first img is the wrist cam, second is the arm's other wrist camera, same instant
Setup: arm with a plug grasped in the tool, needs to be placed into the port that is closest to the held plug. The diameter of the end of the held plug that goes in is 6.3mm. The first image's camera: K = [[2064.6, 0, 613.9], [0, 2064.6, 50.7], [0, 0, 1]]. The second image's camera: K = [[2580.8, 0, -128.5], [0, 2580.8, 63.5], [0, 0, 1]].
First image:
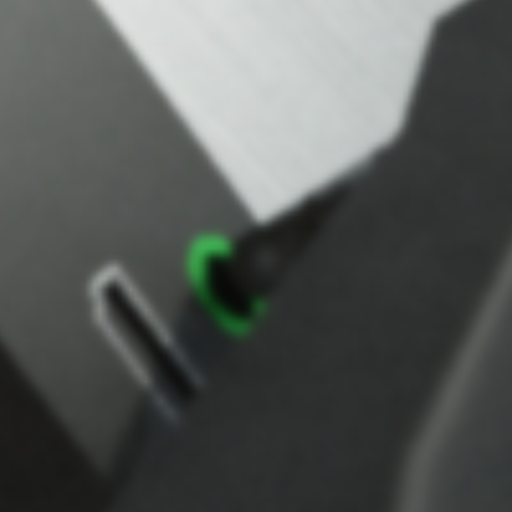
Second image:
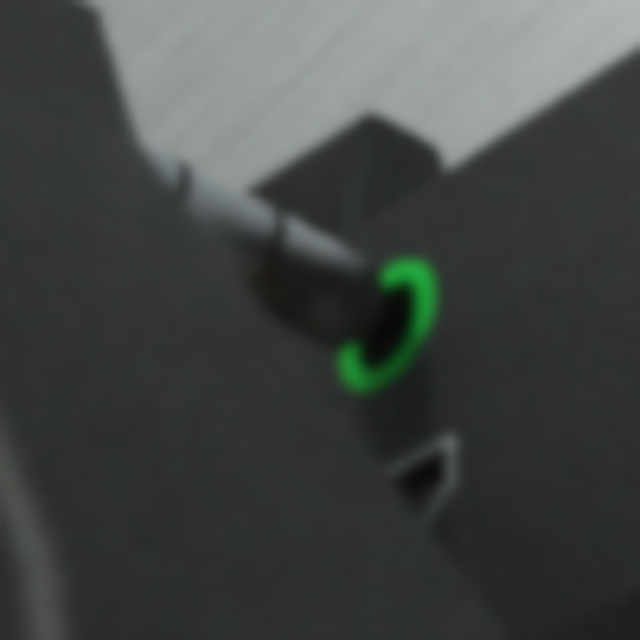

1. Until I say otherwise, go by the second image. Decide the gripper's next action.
It's lined up and straight, so slide it straight in.

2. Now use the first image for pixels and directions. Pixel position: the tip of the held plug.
(245, 276)

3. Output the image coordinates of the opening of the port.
(229, 286)

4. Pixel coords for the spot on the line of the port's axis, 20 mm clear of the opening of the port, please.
(411, 170)

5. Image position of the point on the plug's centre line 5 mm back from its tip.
(290, 247)

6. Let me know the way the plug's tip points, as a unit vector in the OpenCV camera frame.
[-0.80, 0.51, 0.33]

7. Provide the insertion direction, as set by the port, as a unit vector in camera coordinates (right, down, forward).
[-0.79, 0.51, 0.34]

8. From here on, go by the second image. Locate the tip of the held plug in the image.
(364, 313)

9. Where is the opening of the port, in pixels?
(387, 325)

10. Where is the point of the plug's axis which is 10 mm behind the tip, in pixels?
(243, 249)

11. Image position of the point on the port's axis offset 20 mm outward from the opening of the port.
(142, 195)

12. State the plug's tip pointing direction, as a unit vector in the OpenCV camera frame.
[0.84, 0.45, 0.30]

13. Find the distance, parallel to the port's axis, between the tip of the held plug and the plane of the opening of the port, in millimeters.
2 mm

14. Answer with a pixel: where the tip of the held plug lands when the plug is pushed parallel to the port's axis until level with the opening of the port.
(387, 325)

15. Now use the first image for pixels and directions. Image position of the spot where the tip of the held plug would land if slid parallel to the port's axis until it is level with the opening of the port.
(229, 286)

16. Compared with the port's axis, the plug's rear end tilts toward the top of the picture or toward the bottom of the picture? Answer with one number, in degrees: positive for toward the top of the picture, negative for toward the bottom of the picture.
0
